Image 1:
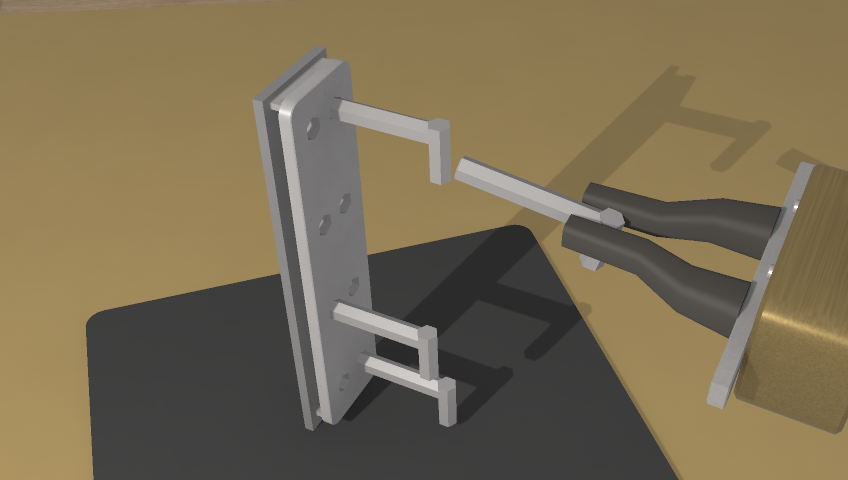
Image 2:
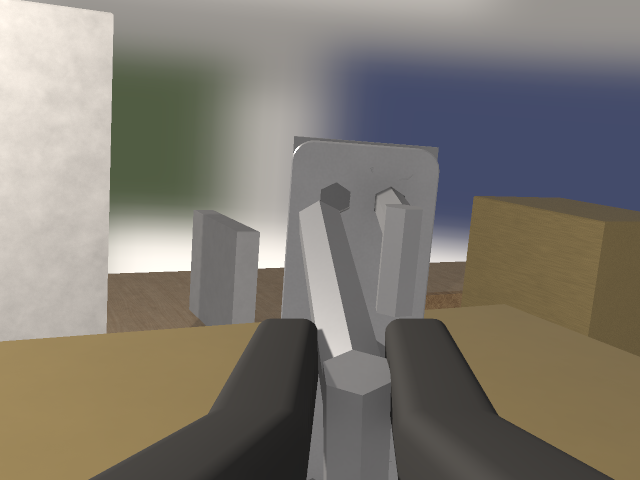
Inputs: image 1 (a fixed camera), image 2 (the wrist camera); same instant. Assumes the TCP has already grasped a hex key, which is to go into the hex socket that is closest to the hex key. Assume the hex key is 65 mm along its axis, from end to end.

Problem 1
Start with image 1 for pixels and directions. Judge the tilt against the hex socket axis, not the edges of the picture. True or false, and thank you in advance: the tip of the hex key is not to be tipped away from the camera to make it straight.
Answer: False

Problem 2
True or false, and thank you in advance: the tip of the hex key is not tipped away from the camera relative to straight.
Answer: True

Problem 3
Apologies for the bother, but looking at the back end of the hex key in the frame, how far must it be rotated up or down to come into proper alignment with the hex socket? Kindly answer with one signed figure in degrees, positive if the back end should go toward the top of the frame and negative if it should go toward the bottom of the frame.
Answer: +7°

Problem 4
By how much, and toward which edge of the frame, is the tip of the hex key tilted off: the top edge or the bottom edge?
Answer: 7° toward the top edge

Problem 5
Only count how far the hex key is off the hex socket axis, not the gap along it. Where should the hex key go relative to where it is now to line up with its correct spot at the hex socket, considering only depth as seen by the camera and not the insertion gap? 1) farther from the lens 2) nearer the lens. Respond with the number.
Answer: 1

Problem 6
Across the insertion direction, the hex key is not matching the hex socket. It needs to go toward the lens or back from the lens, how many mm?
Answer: Back from the lens, 3.5 mm.
